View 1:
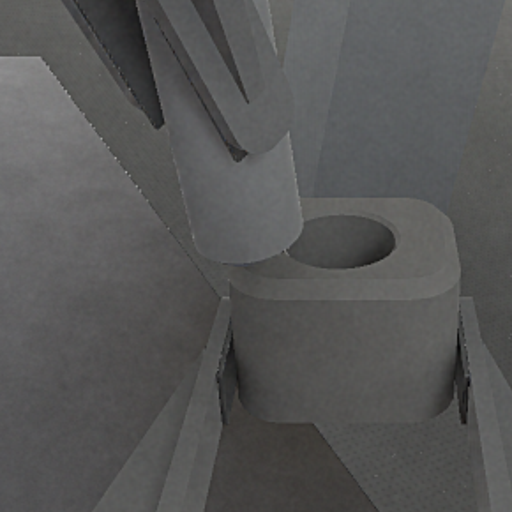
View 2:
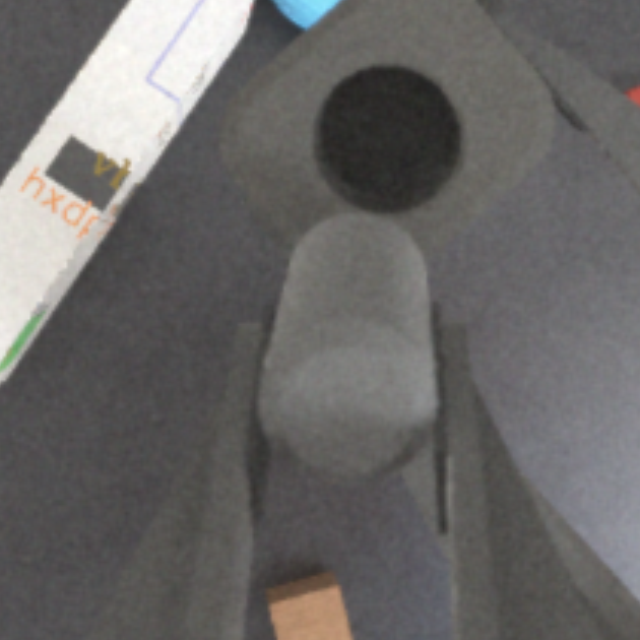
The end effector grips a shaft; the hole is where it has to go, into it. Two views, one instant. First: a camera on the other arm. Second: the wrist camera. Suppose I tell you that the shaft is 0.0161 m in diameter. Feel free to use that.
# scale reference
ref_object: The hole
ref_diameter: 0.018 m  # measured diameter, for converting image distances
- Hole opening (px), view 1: (339, 237)
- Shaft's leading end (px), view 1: (250, 241)
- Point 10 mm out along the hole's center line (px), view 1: (338, 181)
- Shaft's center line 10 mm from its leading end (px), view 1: (239, 184)
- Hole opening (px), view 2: (386, 140)
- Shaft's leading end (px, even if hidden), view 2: (357, 274)
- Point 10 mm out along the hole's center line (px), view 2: (385, 146)
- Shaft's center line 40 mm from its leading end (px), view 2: (347, 404)
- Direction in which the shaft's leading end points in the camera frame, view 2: [0.01, -0.22, 0.98]
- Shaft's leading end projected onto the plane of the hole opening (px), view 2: (358, 268)
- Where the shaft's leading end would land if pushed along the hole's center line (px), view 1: (252, 268)
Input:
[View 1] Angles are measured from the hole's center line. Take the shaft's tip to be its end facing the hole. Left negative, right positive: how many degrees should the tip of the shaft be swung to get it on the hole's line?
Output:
-5°
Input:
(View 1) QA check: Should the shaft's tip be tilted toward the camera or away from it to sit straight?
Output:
The tip should be tilted 5° toward the camera.
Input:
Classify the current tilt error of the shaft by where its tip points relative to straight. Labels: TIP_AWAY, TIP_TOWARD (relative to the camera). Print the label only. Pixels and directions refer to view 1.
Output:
TIP_AWAY
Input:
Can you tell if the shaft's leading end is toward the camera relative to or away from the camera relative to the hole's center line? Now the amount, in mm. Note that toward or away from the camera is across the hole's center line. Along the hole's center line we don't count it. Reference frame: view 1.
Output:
Toward, 8 mm
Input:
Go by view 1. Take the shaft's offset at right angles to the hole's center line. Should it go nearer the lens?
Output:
No
